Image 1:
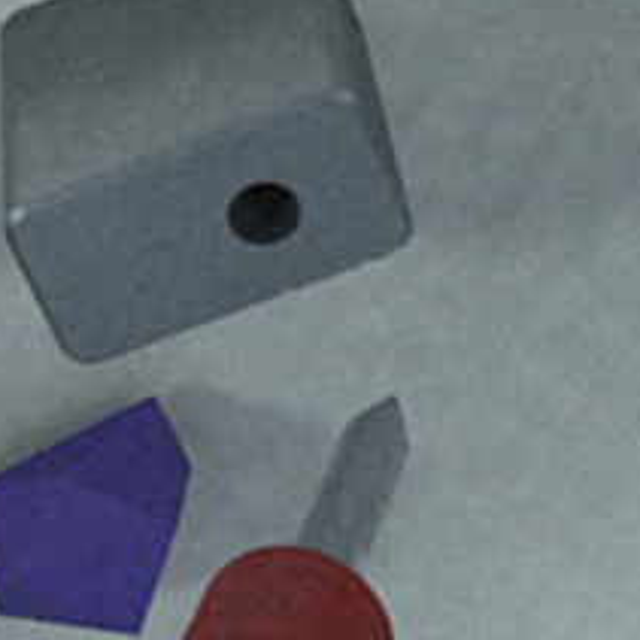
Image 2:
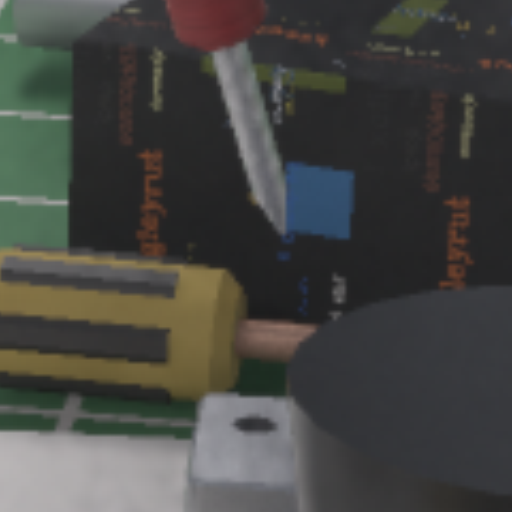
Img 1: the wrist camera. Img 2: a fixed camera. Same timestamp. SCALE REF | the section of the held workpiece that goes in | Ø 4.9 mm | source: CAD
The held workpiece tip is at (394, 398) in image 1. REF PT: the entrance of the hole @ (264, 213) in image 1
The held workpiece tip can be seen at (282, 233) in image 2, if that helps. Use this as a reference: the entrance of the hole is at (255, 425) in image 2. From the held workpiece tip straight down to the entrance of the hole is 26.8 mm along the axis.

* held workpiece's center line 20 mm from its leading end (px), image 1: (342, 524)
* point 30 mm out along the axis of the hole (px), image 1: (303, 433)
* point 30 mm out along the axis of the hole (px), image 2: (265, 227)
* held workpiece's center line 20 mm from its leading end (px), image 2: (248, 114)
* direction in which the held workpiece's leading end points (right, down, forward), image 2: [0.27, 0.77, 0.58]
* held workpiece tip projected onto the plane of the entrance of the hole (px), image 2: (273, 407)
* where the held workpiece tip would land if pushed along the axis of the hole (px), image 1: (350, 206)
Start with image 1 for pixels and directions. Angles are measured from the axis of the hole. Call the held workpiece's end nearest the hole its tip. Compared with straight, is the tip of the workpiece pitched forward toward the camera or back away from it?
The tip is pitched back away from the camera.
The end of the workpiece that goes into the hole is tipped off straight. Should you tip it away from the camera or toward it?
toward
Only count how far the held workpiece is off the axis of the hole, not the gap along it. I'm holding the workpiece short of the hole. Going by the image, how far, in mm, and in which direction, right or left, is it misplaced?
7 mm, right
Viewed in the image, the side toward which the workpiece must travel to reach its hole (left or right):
Left
